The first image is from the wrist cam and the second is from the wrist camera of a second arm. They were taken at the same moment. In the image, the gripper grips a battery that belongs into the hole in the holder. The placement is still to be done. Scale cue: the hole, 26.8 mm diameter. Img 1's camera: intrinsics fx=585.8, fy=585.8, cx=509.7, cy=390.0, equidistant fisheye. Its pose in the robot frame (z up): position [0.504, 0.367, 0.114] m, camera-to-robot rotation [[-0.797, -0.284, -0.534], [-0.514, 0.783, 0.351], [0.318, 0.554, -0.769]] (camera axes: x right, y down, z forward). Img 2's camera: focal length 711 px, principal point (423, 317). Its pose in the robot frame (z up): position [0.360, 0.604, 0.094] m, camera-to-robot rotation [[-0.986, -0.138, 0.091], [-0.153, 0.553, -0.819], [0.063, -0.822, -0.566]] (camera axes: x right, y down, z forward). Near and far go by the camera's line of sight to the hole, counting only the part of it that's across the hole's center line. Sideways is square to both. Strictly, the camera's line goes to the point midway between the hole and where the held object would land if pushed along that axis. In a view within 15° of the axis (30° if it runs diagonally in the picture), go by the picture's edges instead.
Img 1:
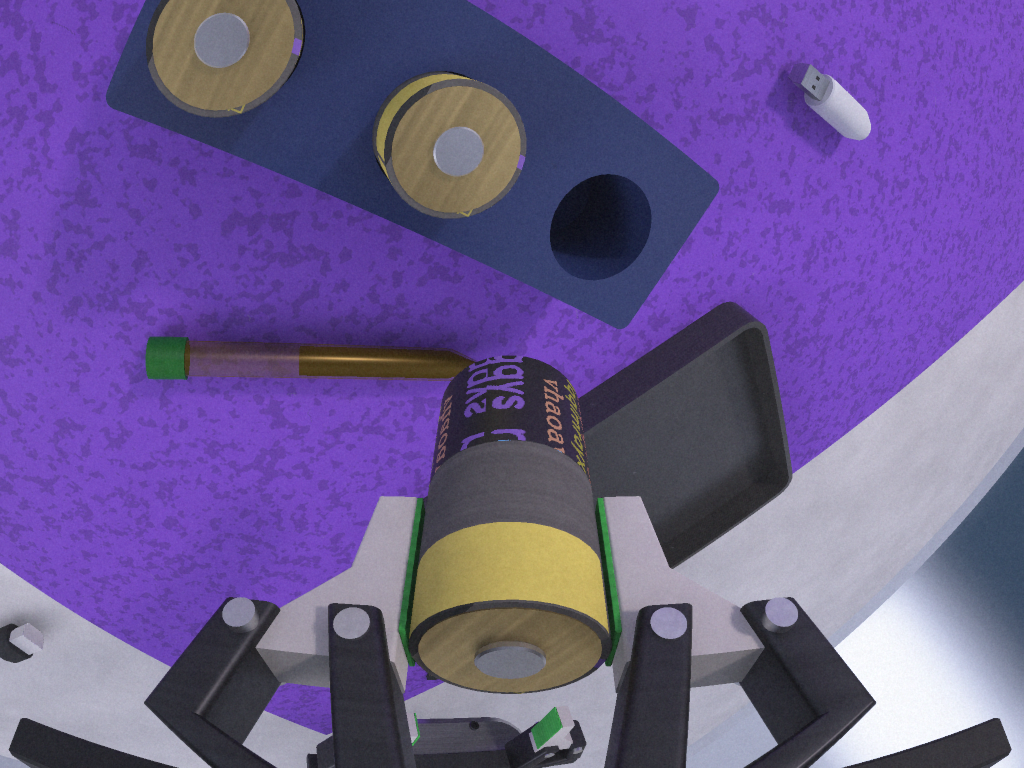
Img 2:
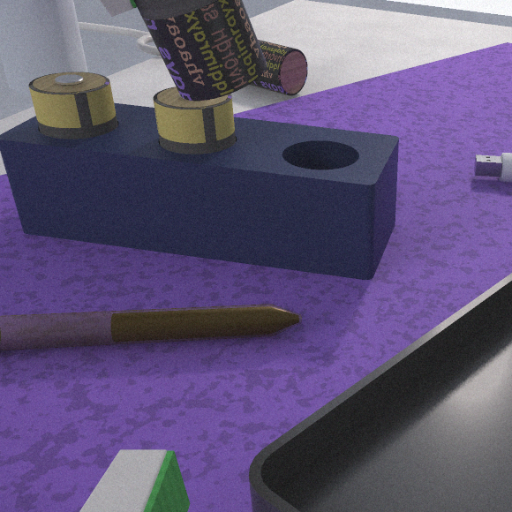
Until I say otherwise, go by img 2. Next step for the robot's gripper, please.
Tilt the battery's tail end 18° right and 5° farther from the camera, pivoting on its tip. Move the battery 2.86 cm right and 2.80 cm farther from the camera. Then guide it straight in.
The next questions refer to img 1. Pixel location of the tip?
(510, 412)
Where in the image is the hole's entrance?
(602, 228)
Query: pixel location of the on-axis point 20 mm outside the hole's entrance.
(645, 261)
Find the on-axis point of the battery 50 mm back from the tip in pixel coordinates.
(510, 656)
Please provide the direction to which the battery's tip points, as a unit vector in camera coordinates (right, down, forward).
[0.00, -0.59, 0.80]
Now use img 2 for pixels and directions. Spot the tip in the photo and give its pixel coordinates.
(223, 79)
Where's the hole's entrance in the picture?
(320, 154)
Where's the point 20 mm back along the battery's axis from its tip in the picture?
(192, 8)
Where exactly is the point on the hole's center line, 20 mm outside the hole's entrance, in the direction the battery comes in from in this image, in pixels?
(319, 97)
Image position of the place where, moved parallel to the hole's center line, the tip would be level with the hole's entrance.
(234, 190)
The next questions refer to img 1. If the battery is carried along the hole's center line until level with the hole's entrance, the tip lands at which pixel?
(463, 326)
